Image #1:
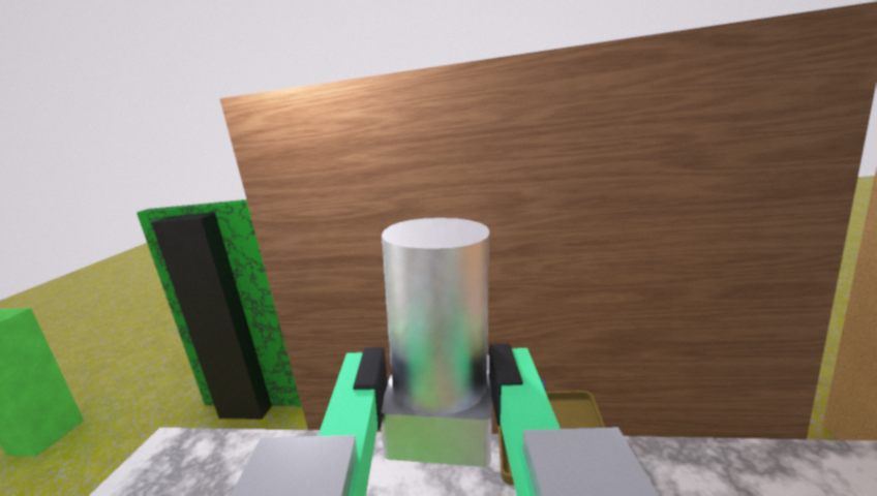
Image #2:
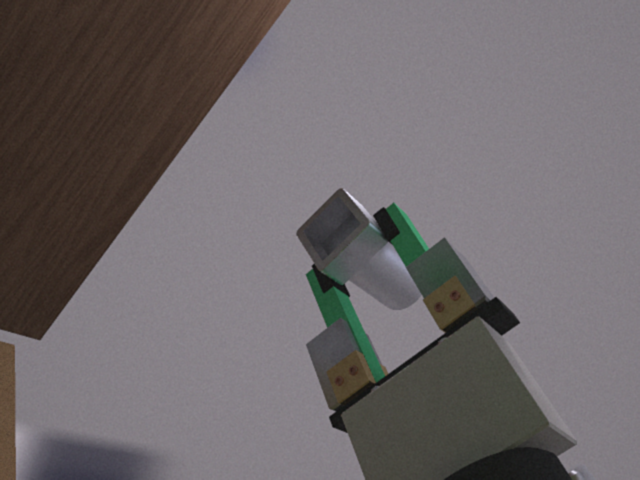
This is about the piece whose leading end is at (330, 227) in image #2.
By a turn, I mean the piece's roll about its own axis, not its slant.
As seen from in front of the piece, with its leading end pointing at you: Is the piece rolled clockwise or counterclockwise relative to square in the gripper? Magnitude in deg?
counterclockwise, 7.0 deg
